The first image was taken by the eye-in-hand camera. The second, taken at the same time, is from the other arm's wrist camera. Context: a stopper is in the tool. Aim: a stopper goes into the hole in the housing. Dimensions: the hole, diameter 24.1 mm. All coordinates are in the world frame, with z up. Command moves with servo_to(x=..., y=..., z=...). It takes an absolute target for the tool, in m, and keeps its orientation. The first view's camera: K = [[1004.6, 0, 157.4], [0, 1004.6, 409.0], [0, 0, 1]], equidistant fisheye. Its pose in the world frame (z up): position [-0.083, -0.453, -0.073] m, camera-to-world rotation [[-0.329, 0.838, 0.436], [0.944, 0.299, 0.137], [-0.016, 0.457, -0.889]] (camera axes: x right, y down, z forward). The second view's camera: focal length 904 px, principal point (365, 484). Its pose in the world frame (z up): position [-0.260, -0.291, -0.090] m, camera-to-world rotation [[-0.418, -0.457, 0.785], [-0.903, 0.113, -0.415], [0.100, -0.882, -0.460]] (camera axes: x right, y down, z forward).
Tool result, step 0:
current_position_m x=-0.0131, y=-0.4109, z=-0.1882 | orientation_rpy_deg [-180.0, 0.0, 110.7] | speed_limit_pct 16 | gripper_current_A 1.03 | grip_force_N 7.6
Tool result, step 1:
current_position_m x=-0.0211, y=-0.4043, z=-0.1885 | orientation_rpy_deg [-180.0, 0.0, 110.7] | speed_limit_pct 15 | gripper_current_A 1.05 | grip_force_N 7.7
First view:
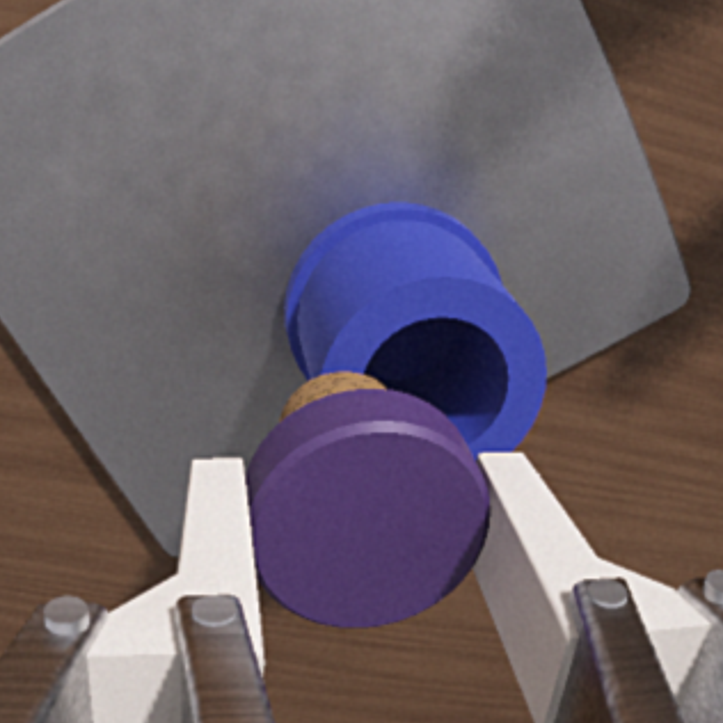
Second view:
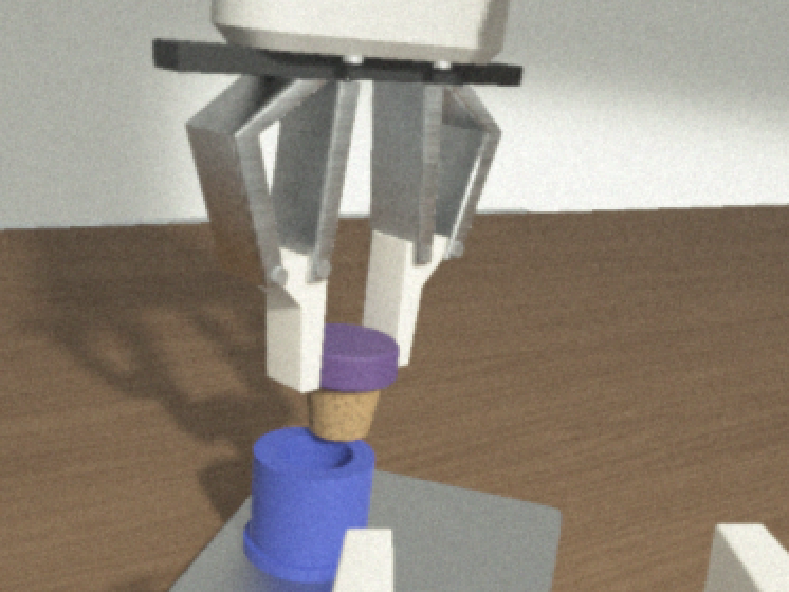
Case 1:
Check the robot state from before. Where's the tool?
x=-0.0211, y=-0.4043, z=-0.1885
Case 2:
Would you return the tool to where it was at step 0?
servo_to(x=-0.0131, y=-0.4109, z=-0.1882)
